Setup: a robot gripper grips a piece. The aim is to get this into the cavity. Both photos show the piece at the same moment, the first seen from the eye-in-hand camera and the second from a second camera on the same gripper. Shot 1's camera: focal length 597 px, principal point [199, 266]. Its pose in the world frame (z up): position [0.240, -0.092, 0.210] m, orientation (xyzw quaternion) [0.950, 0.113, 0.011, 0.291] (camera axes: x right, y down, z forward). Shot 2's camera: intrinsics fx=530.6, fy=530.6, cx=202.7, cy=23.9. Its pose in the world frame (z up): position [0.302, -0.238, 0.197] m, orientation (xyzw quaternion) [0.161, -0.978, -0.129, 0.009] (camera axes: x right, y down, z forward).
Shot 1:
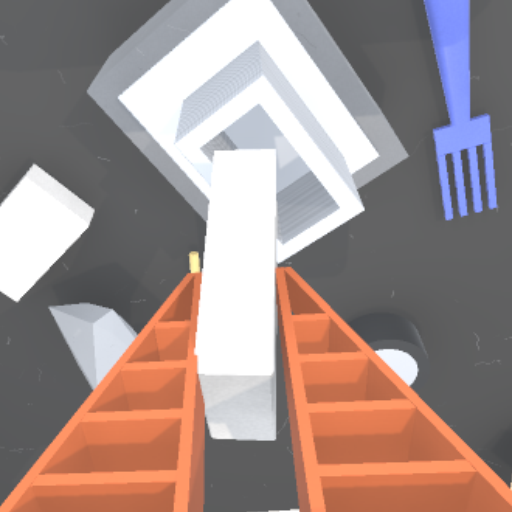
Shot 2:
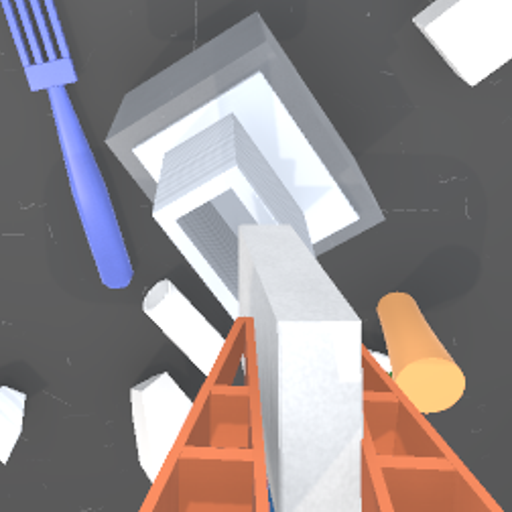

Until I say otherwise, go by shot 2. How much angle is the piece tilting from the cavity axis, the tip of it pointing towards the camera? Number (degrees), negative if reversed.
-19
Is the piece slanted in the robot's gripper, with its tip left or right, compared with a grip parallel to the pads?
Left
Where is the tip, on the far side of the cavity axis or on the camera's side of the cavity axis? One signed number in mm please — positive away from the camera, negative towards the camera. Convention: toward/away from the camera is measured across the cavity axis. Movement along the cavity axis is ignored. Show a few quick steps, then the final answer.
Shot 2: tip at [264, 285], cavity at [238, 251]
Shot 1: tip at [248, 196], cavity at [271, 179]
Let g be the gap along the axis, d the offset away from shot 2's camera, and s the offset to the right in shot 2
s ≈ 5.8 mm
In shot 2 it looks 7.9 mm out along the axis: 0.62 g + 0.79 d - 0.02 s = 7.9
In shot 1 it looks 3.2 mm out along the axis: 0.43 g - 0.9 d + 0.02 s = 3.2
Solving: g = 10.8 mm, d = 1.7 mm
=> 1.7
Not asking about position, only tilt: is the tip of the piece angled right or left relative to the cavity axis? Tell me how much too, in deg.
Left, 6°
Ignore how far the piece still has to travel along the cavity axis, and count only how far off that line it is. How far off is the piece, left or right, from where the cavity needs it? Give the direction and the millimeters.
5.8 mm right
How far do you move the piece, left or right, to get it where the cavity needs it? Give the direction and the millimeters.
5.8 mm left
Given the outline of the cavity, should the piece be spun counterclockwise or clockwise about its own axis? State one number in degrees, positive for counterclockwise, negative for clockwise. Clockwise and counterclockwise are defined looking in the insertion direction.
34
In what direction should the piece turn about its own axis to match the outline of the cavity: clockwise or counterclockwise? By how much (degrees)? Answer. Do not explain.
Counterclockwise, 34°
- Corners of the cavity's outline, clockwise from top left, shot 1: [199, 148], [259, 102], [340, 208], [282, 245]
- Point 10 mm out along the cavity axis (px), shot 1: [274, 197]
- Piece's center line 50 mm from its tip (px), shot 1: [238, 400]
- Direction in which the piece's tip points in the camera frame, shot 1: [0.08, -0.81, 0.59]
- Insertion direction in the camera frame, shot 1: [0.05, -0.56, 0.83]
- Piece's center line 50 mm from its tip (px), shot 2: [318, 418]
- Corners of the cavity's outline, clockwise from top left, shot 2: [174, 220], [231, 187], [301, 282], [245, 311]
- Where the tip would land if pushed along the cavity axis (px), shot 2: [260, 256]
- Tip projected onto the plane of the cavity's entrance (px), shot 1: [247, 176]
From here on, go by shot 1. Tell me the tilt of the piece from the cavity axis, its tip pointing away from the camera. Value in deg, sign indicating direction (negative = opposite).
-20
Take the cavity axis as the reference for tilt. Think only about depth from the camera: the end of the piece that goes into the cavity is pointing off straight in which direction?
Toward the camera
